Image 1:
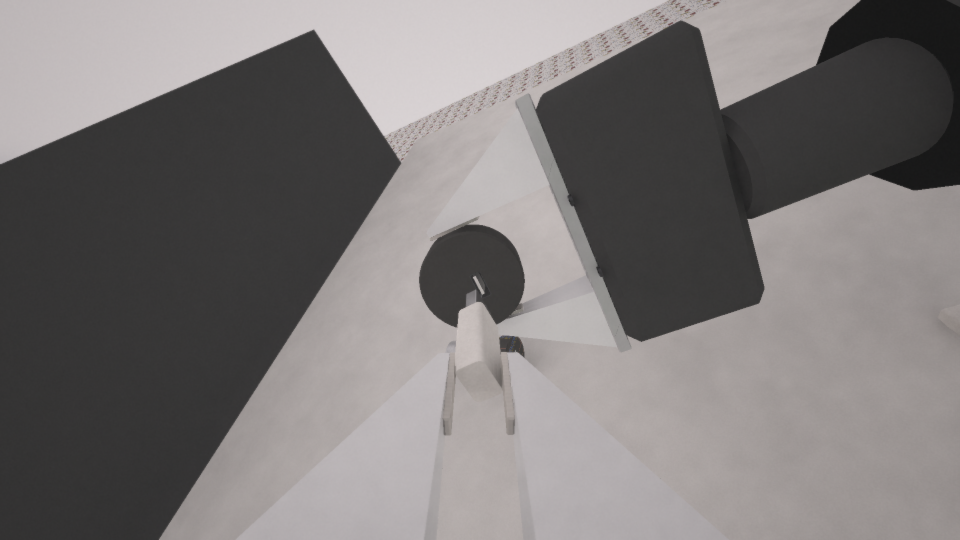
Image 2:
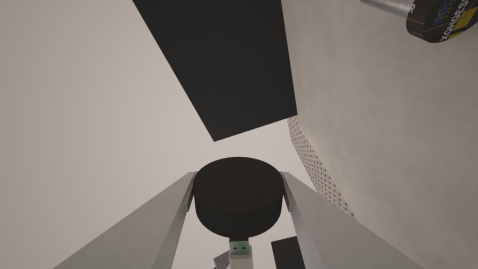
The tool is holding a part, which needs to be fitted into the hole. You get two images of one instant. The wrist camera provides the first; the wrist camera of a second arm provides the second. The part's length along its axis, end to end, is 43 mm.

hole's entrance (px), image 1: (480, 285)
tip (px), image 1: (478, 303)
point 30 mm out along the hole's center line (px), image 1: (479, 315)
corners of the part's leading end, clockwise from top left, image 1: (465, 294), (476, 289), (490, 312), (480, 317)
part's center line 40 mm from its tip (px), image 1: (479, 374)
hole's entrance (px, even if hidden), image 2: (242, 205)
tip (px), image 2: (238, 238)
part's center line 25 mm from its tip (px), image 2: (242, 264)
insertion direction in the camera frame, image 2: [0.00, -0.94, -0.35]
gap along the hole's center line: 24.6 mm
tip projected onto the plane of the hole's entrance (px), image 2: (238, 206)
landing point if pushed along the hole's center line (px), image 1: (479, 280)
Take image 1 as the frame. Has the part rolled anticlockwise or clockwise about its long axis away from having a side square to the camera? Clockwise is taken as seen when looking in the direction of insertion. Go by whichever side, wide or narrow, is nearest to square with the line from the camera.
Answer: anticlockwise
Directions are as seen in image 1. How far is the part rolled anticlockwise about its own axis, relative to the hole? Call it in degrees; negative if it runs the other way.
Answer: 2
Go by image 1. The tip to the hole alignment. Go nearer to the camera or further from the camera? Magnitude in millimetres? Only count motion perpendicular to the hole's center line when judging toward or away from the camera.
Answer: further, 2.3 mm
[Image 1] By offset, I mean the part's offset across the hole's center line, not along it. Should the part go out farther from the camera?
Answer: Yes
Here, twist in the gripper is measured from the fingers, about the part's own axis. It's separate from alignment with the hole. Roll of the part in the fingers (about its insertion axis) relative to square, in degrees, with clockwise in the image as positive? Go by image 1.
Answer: -28°
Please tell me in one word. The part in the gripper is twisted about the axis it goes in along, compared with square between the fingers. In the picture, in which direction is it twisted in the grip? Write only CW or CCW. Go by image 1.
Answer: CCW
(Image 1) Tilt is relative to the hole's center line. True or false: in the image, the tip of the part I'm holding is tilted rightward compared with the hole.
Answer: False
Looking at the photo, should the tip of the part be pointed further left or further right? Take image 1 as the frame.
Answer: It should be pointed further right.
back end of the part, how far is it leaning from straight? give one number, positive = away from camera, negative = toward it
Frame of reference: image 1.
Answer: +5°
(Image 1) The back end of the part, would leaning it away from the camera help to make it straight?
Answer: No
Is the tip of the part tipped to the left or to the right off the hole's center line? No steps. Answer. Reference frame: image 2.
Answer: left
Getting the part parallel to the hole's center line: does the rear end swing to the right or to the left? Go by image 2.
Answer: left
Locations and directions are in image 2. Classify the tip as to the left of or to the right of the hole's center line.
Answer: left
